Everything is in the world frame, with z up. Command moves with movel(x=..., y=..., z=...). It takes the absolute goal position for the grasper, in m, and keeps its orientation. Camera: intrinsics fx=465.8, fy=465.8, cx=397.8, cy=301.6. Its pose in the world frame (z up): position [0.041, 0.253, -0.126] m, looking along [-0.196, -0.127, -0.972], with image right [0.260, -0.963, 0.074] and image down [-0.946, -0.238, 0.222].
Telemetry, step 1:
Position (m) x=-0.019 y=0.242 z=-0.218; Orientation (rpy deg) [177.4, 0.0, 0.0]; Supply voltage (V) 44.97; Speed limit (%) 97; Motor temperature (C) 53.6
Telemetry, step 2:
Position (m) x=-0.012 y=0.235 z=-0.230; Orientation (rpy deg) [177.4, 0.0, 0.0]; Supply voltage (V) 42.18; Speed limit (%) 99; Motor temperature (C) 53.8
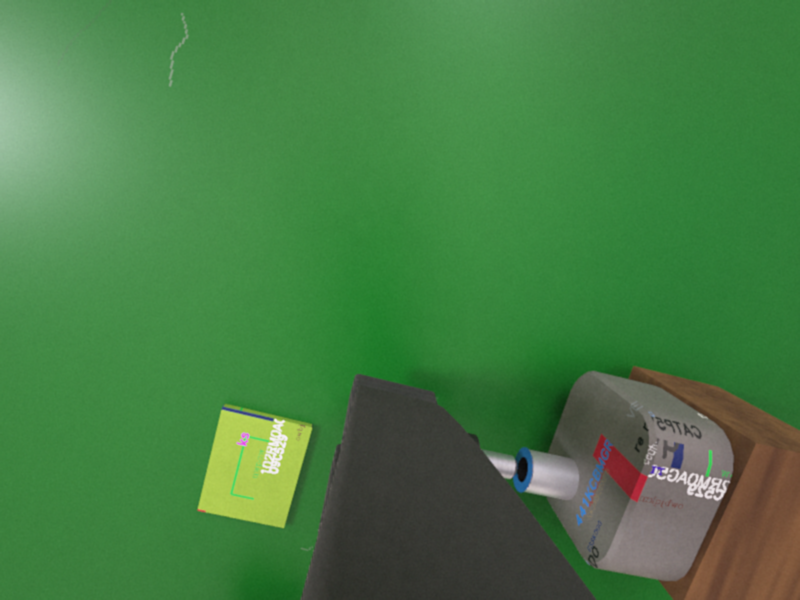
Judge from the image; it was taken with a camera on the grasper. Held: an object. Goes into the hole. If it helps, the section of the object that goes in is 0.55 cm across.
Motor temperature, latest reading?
53.8 C
